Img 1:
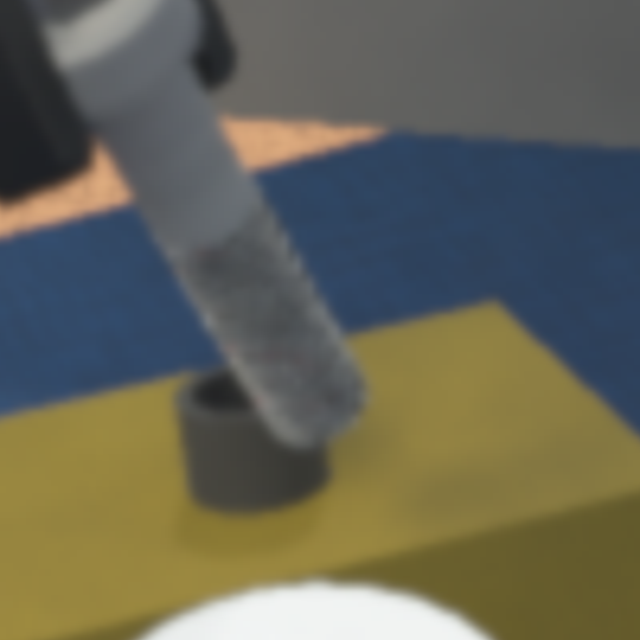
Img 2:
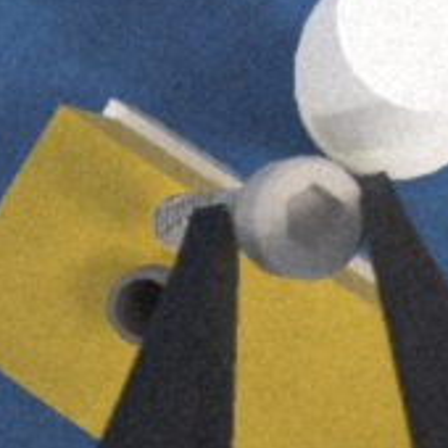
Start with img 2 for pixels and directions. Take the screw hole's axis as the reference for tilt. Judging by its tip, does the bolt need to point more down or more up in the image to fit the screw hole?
up
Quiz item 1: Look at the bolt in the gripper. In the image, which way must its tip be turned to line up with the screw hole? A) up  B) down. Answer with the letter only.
A
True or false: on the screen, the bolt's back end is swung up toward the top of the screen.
True
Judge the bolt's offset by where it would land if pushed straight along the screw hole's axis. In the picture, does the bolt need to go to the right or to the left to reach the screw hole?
It needs to go to the left.
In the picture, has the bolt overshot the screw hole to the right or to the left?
It has overshot to the right.
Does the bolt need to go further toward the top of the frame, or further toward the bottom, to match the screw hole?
Further toward the bottom
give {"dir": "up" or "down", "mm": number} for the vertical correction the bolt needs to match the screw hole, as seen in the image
{"dir": "down", "mm": 12.7}
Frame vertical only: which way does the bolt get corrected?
Toward the bottom
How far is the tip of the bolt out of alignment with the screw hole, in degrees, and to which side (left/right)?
28 degrees, left
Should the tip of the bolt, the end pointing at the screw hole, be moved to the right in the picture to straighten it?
Yes
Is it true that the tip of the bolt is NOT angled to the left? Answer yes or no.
no
